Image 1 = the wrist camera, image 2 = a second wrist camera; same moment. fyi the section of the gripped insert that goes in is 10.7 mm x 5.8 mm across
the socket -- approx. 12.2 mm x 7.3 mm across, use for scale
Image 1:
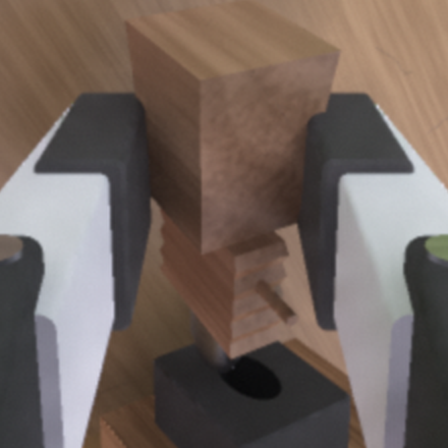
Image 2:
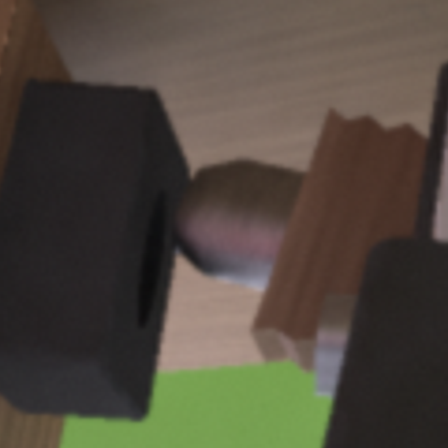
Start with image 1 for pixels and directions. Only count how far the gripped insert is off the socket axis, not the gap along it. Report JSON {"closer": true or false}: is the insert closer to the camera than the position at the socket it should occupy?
{"closer": false}

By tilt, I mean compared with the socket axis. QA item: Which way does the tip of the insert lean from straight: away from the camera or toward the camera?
The tip leans 11° away from the camera.

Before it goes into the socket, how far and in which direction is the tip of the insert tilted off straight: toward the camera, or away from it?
11° away from the camera

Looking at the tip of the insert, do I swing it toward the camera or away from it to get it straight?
Toward

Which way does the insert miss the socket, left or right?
left

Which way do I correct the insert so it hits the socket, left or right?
right

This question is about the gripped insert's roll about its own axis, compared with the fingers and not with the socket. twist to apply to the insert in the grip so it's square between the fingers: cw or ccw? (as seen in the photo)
cw

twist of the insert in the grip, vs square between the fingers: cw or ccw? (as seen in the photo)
ccw

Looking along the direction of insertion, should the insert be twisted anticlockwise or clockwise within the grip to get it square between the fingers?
clockwise

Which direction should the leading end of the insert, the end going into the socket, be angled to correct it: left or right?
right

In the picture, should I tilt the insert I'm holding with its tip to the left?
No

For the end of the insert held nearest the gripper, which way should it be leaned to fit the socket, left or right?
left
